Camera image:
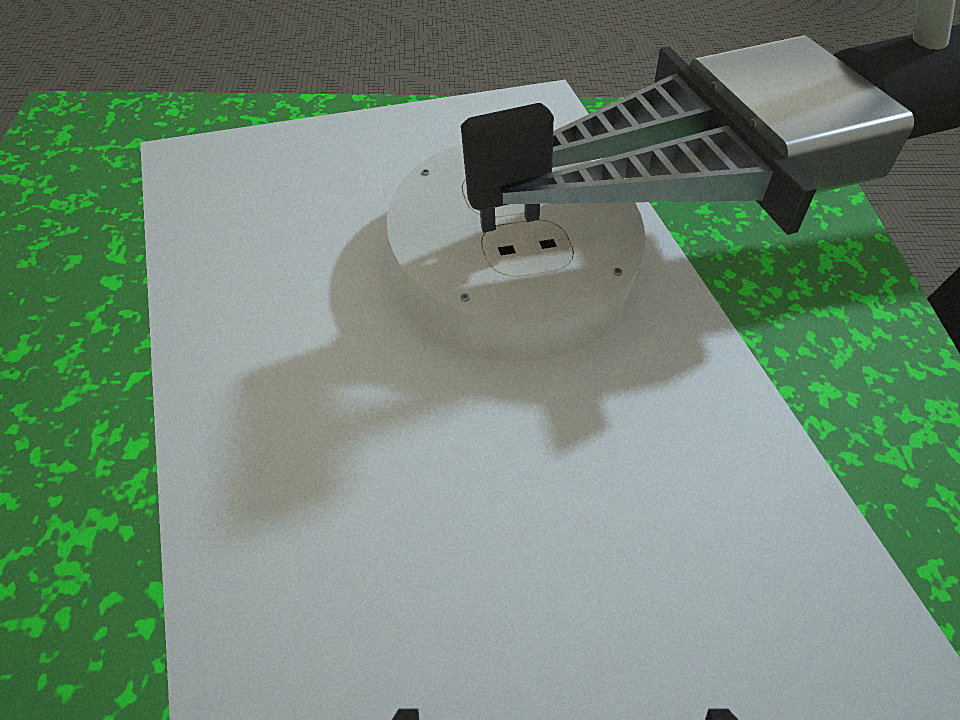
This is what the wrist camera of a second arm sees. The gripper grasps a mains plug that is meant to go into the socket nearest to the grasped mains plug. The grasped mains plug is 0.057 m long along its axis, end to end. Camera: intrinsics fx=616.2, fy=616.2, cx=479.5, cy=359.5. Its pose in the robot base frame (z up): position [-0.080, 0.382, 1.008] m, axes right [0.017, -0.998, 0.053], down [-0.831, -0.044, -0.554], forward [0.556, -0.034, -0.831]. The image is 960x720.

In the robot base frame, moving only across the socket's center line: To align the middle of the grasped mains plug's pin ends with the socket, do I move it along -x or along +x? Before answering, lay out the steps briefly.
Move right ≈ 10.0 mm, along [-0.12, -0.99, 0.00]
Move farther from the camera ≈ 4.4 mm, along [0.99, -0.12, 0.00]
x: 10.0 × -0.12 + 4.4 × 0.99 = 3.2 mm
So: +x

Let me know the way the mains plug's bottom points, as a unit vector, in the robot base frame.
[-0.07, -0.12, -0.99]

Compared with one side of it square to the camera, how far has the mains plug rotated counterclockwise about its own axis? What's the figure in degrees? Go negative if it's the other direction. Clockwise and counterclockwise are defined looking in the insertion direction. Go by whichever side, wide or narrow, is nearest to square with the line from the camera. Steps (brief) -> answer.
Across its bottom, its midline runs from (482, 231) to (538, 217)
Square to the camera, that would run from (481, 225) to (539, 223)
So it's rolled about 16° counterclockwise
So: +16

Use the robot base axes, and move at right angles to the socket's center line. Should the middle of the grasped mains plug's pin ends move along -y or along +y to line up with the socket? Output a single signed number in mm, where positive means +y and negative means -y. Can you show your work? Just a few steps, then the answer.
Move right ≈ 10.0 mm, along [-0.12, -0.99, 0.00]
Move farther from the camera ≈ 4.4 mm, along [0.99, -0.12, 0.00]
y: 10.0 × -0.99 + 4.4 × -0.12 = -10.4 mm
So: -10.4

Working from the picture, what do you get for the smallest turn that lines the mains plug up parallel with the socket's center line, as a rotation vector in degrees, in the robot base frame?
[7, -4, 0]

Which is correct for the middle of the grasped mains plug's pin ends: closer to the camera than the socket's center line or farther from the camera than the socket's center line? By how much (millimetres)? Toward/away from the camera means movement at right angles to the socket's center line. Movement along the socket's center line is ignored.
4.4 mm closer

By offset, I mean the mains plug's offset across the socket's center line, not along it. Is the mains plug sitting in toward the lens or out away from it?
in

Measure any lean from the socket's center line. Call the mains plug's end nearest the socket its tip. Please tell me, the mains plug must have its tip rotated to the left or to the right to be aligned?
To the left.

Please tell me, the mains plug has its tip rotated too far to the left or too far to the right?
Too far to the right.

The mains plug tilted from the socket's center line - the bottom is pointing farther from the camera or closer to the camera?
Closer

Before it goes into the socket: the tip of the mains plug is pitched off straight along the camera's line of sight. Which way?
Toward the lens

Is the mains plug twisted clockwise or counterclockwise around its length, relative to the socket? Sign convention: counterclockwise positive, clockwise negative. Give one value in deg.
+1
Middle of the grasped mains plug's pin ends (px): (510, 224)
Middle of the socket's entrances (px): (527, 247)
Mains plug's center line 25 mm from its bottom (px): (509, 180)
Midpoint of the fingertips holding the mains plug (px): (494, 182)
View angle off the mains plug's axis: 50 deg
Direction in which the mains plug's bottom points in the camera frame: [0.06, 0.61, 0.79]
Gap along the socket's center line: 18.0 mm
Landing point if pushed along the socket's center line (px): (507, 250)
